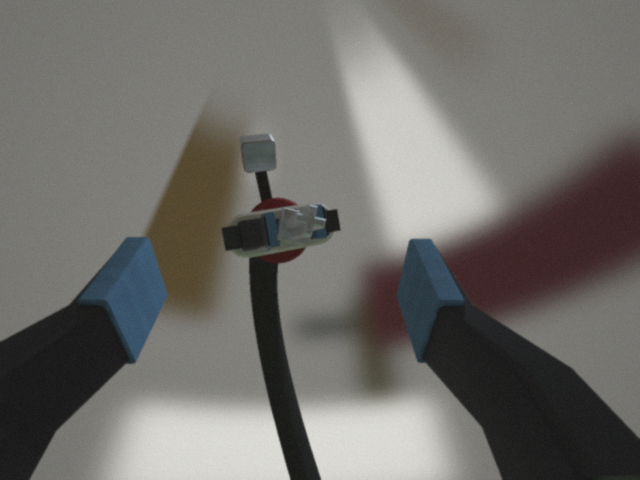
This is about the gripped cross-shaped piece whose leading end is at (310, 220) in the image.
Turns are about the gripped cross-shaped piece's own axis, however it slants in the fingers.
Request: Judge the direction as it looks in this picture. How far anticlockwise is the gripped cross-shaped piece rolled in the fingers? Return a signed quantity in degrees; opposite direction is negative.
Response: -22
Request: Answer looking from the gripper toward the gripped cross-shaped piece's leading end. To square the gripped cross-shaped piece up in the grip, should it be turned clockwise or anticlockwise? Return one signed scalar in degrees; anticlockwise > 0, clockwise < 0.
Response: -22
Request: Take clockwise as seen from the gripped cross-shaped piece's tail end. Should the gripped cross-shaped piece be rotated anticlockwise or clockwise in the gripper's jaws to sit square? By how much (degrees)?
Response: 22 degrees clockwise
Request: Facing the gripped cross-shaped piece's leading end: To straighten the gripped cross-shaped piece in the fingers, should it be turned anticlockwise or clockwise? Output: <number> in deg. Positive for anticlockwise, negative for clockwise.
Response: 22
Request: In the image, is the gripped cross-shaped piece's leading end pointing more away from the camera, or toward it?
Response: Toward
